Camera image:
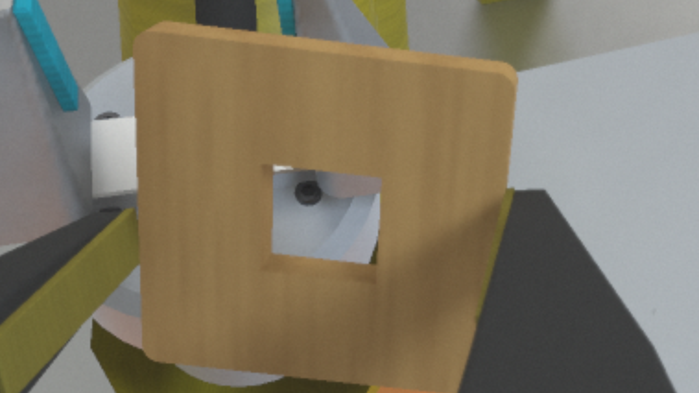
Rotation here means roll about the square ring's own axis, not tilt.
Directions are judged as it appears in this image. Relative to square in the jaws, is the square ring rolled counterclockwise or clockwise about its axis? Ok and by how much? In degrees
Clockwise, 11°
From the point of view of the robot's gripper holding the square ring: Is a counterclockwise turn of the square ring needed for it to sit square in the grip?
Yes
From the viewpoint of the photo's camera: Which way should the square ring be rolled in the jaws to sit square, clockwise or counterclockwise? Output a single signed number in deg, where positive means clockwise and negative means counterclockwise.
-11
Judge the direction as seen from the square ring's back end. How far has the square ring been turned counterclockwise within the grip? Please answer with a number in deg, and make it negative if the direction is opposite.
-11
